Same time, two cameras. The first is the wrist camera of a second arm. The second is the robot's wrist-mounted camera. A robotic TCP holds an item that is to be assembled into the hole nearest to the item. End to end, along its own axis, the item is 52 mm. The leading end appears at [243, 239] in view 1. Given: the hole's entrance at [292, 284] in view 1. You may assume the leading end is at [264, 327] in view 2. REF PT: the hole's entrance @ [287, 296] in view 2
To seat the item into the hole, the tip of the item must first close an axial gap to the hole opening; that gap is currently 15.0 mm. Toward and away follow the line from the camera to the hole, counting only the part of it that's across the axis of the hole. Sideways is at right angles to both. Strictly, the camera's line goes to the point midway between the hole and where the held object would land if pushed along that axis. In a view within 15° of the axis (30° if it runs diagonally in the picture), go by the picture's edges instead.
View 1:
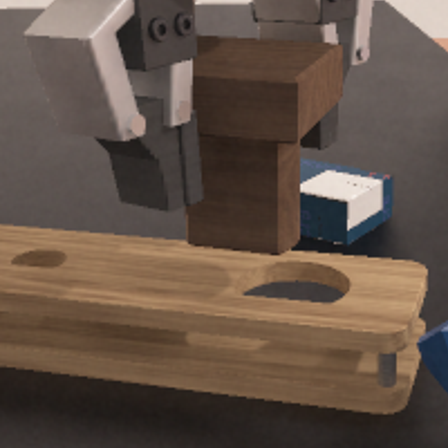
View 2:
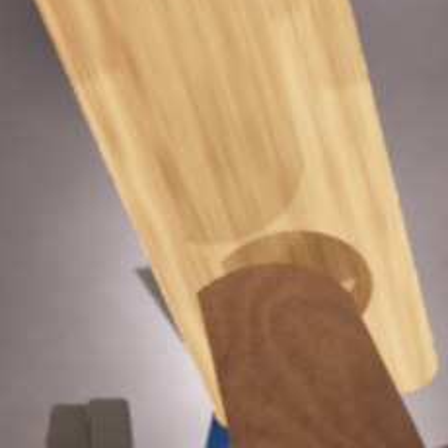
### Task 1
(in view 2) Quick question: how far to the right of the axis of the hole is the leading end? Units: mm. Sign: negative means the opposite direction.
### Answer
-5.9
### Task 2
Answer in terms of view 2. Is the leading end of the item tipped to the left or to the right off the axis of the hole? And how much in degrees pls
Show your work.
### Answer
Leading end at [264, 327]
10 mm back along its center line: [282, 381]
If it were straight, that would be at [282, 380]
The difference has a component of 0.6 px to the left
At about 6.37 px/mm, that's 0.6 / 6.37 = 0.1 mm
Its back end leans asin(0.1 / 10) = 1° that way, so its leading end points to the right
Answer: 1 deg right
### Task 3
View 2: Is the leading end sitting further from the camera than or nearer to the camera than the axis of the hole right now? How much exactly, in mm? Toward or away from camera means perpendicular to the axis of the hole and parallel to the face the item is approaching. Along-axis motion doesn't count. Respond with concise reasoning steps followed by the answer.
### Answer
View 2: leading end at [264, 327], hole at [287, 296]
View 1: leading end at [243, 239], hole at [292, 284]
Let g be the gap along the axis, d the offset away from view 2's camera, and s the offset to the right in view 2
s ≈ -5.9 mm
In view 2 it looks 3.4 mm out along the axis: 0.76 g + 0.65 d + 0.02 s = 3.4
In view 1 it looks -13.2 mm across the axis (right is positive): 0.97 d + 0.26 s = -13.2
Solving: g = 14.9 mm, d = -12.0 mm
Answer: 12.0 mm nearer
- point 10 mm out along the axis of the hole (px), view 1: [291, 251]
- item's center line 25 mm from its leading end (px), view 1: [241, 153]
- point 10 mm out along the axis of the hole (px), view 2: [305, 340]
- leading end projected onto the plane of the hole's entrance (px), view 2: [242, 261]
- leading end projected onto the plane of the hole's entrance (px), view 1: [245, 289]
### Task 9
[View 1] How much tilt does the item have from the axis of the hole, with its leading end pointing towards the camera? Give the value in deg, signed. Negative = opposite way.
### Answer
-1
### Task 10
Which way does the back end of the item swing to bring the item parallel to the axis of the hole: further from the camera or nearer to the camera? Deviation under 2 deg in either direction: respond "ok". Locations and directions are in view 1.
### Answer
ok
